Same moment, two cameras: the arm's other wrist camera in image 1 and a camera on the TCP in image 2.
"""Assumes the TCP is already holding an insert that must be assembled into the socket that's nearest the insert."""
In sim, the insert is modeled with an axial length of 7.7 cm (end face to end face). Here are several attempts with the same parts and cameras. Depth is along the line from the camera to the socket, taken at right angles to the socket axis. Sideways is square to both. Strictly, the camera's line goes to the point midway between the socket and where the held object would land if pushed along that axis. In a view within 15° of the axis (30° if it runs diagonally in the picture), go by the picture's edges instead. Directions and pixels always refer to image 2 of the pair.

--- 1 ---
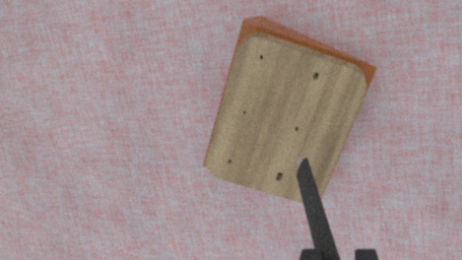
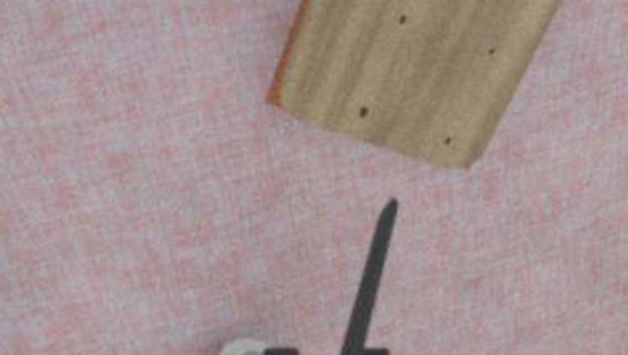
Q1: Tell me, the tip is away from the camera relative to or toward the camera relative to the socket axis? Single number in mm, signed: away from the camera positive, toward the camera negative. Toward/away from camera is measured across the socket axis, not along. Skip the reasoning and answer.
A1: -9
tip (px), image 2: [391, 201]
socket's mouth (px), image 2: [363, 112]
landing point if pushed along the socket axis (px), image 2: [372, 85]

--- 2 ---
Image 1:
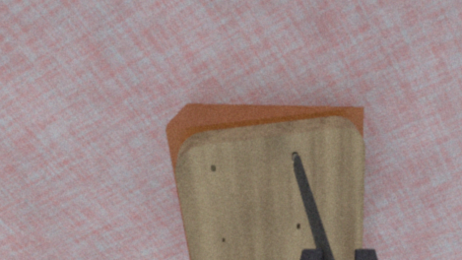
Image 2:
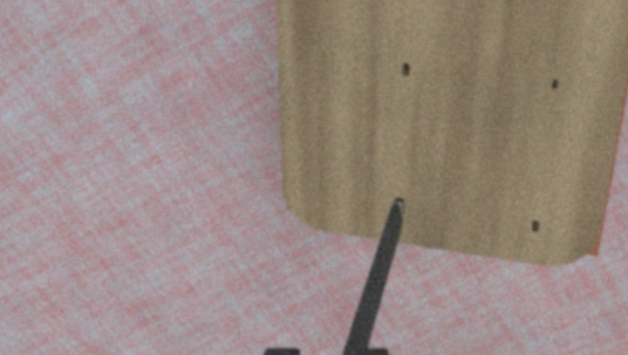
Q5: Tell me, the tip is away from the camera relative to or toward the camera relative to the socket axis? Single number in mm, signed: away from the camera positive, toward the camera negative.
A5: 0
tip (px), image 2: [399, 208]
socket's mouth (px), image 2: [399, 206]
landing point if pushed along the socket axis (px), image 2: [399, 206]

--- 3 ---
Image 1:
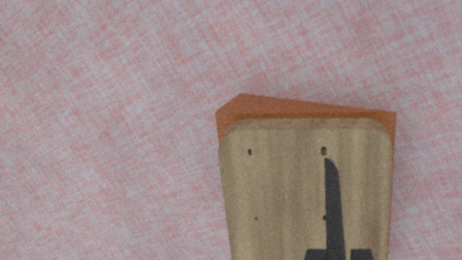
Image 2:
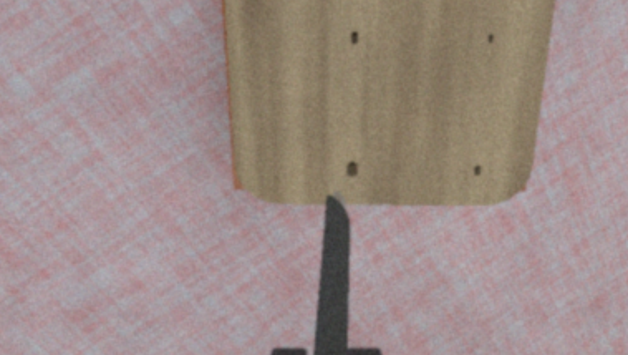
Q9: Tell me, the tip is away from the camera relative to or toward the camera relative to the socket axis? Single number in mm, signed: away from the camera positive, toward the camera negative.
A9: 2
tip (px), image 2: [339, 196]
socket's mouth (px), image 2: [352, 169]
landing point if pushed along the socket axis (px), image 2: [339, 175]

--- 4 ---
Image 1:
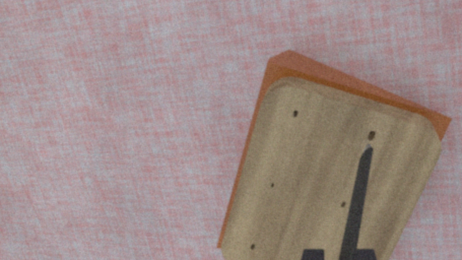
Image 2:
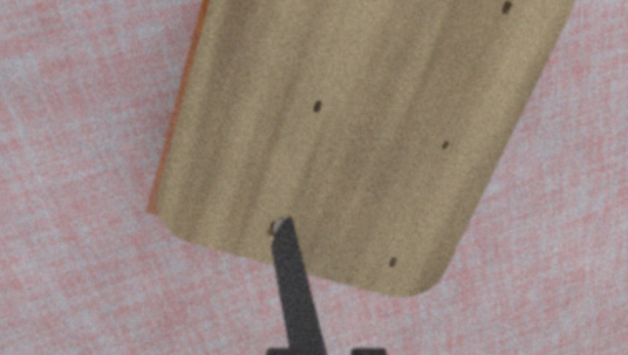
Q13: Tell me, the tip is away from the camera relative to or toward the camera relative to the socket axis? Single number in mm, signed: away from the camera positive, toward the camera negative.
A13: -4
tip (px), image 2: [279, 222]
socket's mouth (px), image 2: [273, 229]
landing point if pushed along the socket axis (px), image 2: [279, 216]

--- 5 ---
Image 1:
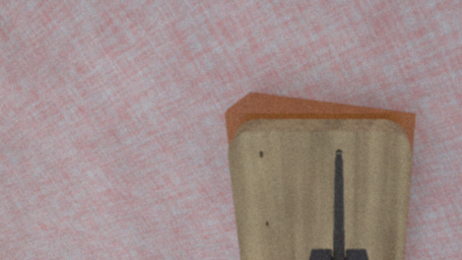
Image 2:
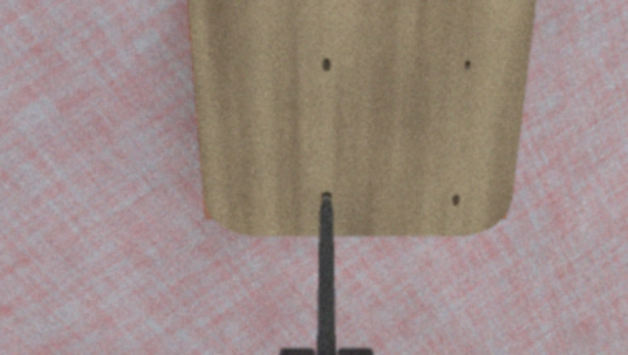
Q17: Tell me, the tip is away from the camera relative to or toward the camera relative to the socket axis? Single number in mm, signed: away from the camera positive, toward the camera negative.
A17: 0
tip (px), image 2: [326, 202]
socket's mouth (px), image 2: [326, 200]
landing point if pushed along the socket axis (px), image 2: [326, 200]

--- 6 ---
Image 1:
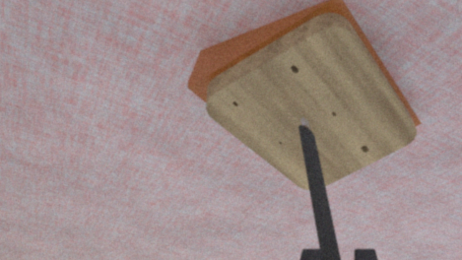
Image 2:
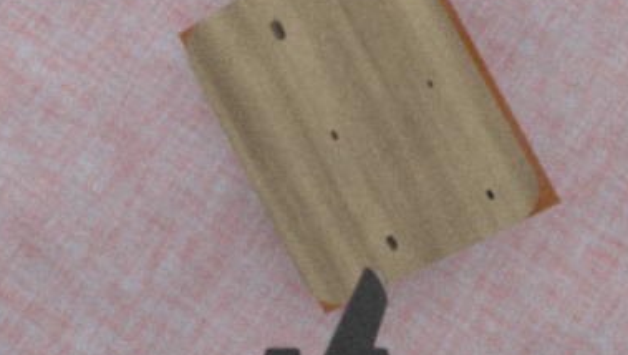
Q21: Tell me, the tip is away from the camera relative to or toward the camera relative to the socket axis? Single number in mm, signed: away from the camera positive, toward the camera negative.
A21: 0
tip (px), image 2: [378, 278]
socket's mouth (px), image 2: [391, 242]
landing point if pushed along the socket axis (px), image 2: [392, 243]
